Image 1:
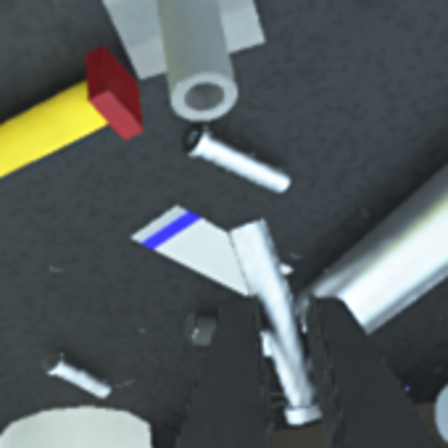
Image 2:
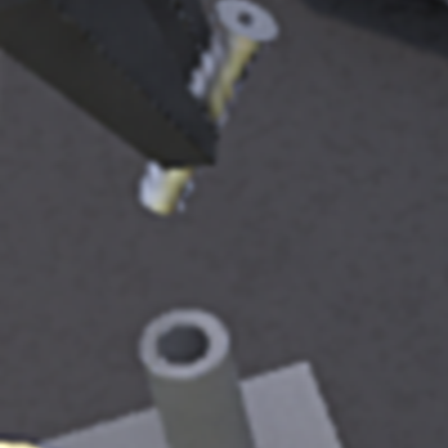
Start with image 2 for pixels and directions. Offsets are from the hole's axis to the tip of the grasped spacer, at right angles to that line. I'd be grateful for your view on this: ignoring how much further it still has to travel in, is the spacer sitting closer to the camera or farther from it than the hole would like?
farther
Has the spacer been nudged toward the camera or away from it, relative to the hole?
Away from it
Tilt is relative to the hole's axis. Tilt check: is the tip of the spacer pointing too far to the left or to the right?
left
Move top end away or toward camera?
toward
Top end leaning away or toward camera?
away
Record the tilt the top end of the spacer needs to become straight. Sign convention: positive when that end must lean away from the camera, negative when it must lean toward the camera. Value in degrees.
-10°
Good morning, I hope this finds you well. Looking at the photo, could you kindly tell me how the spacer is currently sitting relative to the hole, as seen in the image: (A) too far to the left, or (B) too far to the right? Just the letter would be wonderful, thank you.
B
